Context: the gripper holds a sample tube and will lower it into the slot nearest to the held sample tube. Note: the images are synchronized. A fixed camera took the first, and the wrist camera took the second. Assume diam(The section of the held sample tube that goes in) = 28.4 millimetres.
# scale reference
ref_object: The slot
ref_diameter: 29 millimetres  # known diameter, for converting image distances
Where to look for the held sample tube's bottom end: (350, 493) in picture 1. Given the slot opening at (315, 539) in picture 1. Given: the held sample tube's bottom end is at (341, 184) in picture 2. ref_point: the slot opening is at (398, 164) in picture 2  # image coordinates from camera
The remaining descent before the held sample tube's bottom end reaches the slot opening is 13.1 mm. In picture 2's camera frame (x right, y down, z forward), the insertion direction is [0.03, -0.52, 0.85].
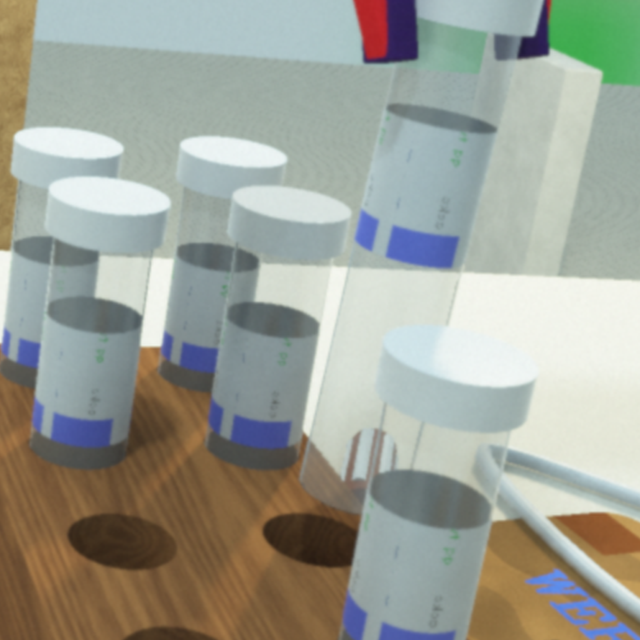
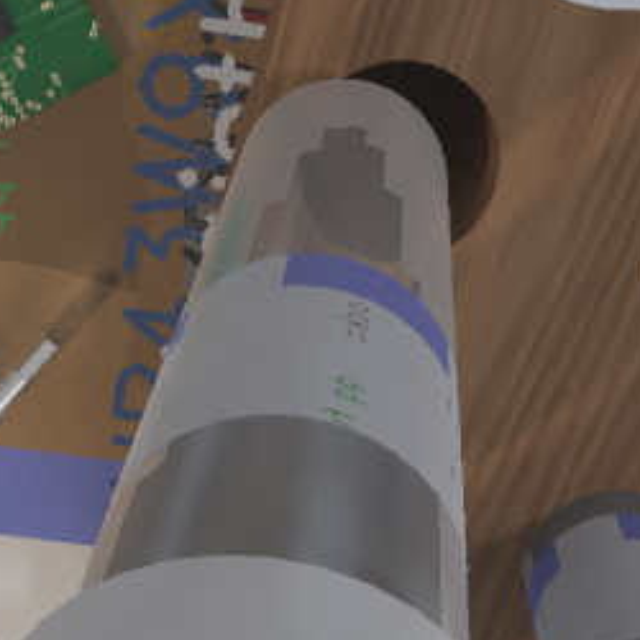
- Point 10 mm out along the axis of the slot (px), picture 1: (321, 506)
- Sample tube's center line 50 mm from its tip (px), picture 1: (392, 320)
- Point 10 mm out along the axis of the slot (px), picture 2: (402, 185)
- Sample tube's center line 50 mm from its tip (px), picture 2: (320, 320)
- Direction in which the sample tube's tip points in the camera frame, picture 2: [0.09, -0.52, 0.85]
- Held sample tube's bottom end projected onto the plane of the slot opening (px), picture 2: (340, 157)
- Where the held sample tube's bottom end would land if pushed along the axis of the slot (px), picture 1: (342, 536)
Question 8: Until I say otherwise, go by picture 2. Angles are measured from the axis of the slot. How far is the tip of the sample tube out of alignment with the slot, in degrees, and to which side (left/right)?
3 degrees, right
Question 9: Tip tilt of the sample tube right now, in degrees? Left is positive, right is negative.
-3°
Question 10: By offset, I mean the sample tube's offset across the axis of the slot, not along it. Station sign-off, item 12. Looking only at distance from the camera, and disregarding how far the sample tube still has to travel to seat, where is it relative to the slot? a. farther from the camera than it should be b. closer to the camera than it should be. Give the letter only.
b
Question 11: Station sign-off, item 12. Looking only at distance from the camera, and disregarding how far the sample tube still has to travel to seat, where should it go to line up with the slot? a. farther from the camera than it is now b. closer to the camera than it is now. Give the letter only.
a
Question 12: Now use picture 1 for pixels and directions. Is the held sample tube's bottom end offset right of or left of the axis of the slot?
Right
